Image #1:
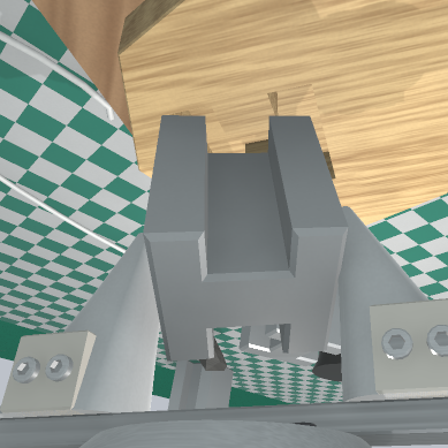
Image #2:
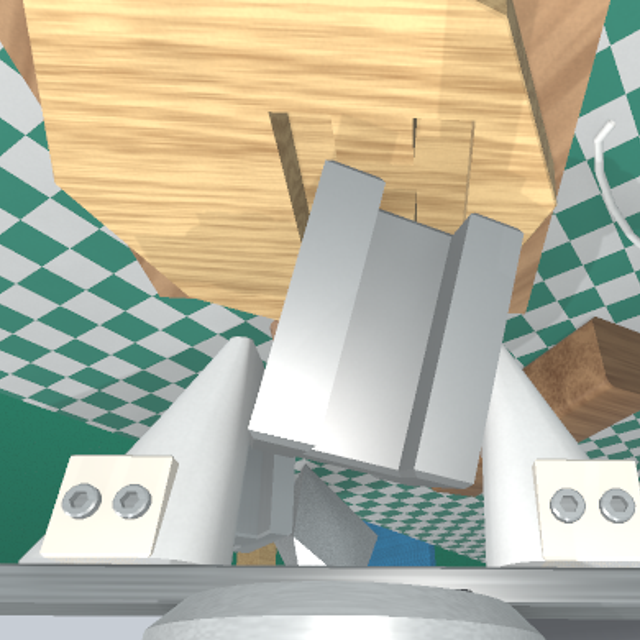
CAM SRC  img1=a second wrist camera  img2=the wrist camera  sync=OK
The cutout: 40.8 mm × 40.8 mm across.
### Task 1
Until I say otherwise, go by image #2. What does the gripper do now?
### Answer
Tilt the grasped piece's back end 8° right and 17° to the near side, pivoting on its leading end. Turn it 19° counterclockwise, as seen from its back end. Move the grasped piece 6.6 mm left. Then guide it straight in.

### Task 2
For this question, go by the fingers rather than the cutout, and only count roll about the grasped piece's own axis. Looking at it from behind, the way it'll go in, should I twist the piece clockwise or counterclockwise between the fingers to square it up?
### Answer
counterclockwise

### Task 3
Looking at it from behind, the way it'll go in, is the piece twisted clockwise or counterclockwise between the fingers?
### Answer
clockwise

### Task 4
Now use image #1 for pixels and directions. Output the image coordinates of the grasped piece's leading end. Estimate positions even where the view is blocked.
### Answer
(238, 176)

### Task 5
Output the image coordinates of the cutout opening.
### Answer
(260, 149)

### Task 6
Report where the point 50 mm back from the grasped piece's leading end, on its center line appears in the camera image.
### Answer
(248, 297)

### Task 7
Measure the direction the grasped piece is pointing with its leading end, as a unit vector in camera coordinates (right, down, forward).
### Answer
[-0.13, -0.67, 0.73]

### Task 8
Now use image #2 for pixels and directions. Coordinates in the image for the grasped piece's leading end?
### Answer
(403, 234)

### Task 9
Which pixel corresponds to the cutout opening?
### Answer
(377, 196)

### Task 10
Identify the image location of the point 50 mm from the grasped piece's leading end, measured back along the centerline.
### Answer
(349, 456)

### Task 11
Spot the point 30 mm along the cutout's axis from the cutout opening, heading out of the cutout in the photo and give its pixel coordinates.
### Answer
(364, 302)

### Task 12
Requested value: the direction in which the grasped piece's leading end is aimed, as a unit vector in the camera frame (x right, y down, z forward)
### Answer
[0.21, -0.95, 0.21]

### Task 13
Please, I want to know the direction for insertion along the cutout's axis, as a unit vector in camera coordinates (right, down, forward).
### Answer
[0.05, -0.88, 0.48]

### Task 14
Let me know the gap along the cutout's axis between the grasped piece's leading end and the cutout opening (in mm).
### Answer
10.1 mm

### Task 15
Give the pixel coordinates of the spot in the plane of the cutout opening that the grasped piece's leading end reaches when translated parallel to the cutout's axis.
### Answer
(406, 201)

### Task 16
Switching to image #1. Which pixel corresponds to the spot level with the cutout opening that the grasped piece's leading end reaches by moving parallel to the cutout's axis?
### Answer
(239, 151)

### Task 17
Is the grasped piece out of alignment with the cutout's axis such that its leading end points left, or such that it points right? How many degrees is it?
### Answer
Left, 4°

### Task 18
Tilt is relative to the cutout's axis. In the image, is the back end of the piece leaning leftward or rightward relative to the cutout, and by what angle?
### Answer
Rightward, 4°
